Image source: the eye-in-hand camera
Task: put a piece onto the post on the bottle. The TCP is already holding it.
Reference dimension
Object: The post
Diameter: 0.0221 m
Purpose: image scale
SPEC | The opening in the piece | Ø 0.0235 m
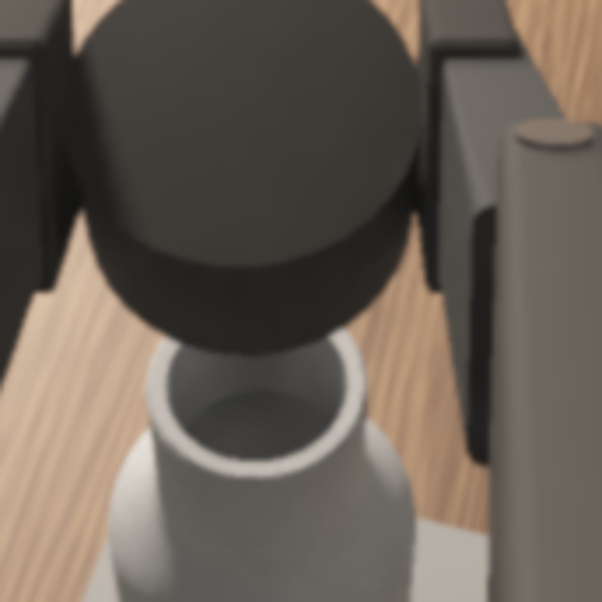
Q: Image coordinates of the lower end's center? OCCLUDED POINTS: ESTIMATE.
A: (250, 205)
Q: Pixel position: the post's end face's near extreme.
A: (260, 476)
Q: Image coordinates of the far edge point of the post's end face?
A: (253, 294)
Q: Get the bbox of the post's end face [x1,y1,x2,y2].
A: [150, 295, 362, 476]
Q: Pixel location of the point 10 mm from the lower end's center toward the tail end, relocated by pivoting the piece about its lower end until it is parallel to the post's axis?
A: (246, 130)
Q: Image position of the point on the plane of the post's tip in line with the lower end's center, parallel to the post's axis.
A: (258, 411)
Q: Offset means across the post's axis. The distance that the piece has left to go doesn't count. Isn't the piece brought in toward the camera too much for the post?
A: Yes
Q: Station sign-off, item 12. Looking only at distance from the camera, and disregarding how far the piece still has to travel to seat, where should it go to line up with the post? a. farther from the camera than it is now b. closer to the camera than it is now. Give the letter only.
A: a
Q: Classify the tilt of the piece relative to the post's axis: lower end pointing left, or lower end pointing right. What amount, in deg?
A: 1 degree right
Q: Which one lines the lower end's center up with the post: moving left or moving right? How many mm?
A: 0.1 mm left
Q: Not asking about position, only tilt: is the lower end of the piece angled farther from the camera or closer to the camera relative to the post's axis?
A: farther
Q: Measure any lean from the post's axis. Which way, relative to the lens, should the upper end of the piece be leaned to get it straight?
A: Away from the lens
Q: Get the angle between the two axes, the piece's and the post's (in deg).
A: 10
